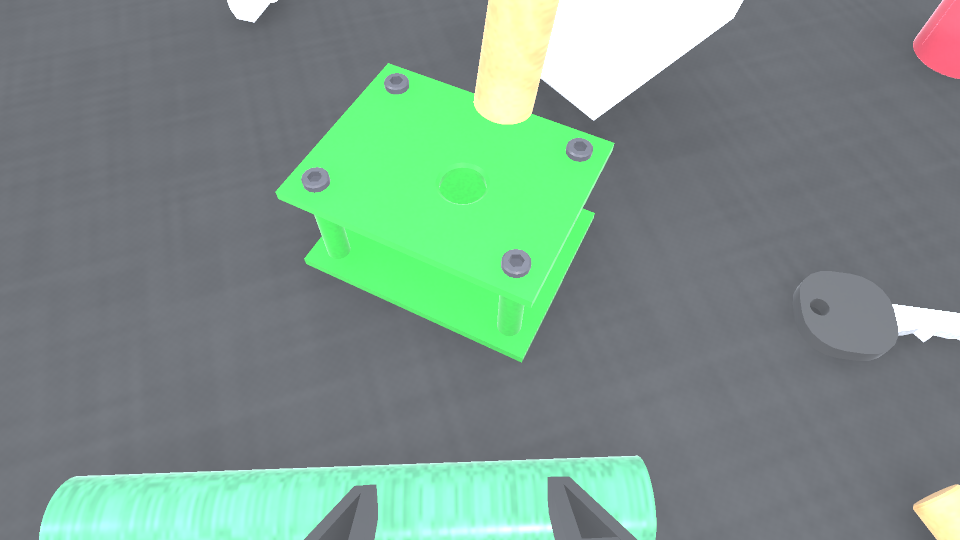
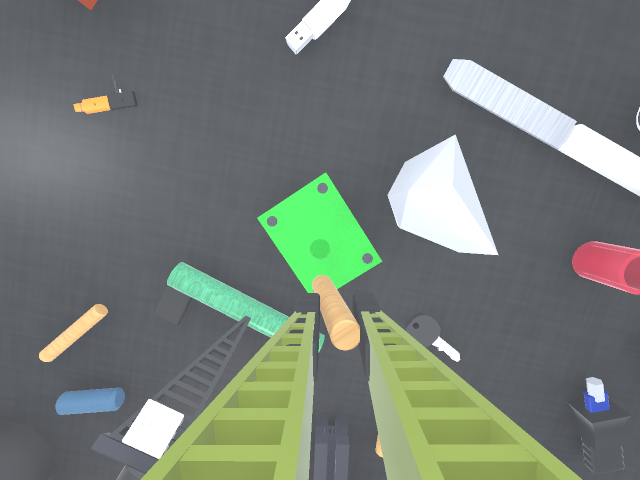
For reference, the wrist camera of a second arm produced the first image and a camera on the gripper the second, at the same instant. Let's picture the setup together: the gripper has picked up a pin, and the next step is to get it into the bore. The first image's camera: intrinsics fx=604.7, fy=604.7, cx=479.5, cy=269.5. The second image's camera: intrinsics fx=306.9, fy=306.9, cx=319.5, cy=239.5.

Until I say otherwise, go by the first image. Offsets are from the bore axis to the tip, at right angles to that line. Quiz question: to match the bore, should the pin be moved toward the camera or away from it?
Away from it

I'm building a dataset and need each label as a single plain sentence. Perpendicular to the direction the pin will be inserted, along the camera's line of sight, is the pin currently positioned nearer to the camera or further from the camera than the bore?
It is positioned nearer to the camera.

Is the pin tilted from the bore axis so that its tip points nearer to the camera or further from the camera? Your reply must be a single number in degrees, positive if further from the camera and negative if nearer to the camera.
-5

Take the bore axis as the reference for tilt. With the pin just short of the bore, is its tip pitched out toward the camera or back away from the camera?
Out toward the camera

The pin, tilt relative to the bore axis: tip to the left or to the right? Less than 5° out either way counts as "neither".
Left

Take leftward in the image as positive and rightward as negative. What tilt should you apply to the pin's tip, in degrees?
-7°
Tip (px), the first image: (502, 107)
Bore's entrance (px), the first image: (462, 183)
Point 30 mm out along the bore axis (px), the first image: (460, 51)
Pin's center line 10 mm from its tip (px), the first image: (514, 46)
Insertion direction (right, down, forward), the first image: [-0.01, 0.53, 0.85]
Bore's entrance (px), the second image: (320, 249)
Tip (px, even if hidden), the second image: (322, 284)
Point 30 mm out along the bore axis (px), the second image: (318, 262)
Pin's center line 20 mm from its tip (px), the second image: (329, 300)
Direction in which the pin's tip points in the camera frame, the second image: [-0.13, -0.14, 0.98]
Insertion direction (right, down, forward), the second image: [0.02, -0.16, 0.99]
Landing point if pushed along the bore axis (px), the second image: (322, 268)
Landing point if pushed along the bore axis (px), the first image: (496, 217)

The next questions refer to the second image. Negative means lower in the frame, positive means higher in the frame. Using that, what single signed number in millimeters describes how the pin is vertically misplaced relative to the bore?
-10 mm

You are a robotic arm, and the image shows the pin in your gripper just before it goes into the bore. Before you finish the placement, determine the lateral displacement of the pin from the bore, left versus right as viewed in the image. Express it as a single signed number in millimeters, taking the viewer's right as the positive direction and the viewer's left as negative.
+1 mm

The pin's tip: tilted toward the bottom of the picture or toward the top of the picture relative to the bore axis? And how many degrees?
1° down

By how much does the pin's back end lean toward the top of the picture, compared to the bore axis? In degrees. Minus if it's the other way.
1
